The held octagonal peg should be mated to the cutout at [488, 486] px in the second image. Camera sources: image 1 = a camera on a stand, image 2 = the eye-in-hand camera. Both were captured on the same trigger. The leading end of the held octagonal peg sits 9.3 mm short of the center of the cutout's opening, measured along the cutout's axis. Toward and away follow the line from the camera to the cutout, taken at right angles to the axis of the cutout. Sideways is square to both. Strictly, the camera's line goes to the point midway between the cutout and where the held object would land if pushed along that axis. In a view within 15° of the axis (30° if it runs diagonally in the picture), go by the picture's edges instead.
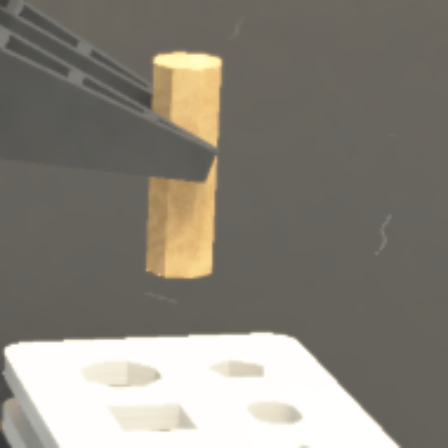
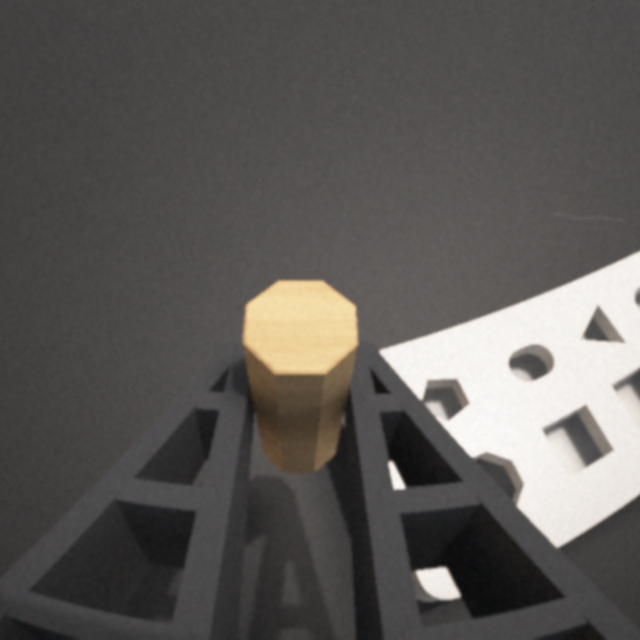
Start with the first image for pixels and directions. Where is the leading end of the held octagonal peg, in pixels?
x=178, y=269
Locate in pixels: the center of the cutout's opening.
x=120, y=373
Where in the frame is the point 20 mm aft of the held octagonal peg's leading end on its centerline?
x=183, y=169
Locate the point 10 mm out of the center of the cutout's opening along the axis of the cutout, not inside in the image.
x=122, y=321
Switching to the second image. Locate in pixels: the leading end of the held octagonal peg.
x=299, y=441
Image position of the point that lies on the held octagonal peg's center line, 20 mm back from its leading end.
x=299, y=399
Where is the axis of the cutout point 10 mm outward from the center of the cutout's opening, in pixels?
x=505, y=472
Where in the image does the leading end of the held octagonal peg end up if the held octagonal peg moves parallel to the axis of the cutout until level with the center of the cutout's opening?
x=298, y=455
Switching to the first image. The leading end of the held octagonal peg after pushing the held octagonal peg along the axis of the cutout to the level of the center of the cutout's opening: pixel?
x=177, y=315
